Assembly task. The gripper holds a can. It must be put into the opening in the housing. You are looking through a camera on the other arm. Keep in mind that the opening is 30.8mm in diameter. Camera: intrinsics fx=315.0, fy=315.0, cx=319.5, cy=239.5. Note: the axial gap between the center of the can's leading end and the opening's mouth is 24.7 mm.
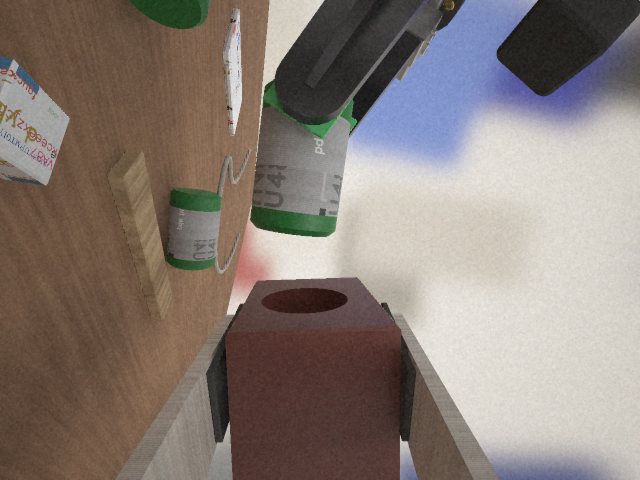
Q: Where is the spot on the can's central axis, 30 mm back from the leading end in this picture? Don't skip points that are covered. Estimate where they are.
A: [303, 143]
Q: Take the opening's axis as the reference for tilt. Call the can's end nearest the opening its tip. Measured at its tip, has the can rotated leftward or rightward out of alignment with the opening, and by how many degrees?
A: Leftward, 9°
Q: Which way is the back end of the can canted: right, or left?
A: It's canted right.
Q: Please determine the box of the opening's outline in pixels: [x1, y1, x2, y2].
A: [261, 287, 347, 313]
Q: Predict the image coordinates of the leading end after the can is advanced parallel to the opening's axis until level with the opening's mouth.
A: [294, 299]
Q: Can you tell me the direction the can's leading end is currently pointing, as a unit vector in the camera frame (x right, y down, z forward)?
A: [-0.13, 0.98, 0.11]
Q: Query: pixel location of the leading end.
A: [292, 230]
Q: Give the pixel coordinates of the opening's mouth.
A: [304, 299]
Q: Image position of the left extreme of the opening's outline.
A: [261, 300]
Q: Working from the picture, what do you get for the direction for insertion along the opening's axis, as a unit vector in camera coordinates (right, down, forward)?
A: [0.02, 0.99, 0.11]
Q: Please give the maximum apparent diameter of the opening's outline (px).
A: 86 px
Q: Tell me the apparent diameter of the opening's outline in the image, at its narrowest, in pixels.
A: 25 px
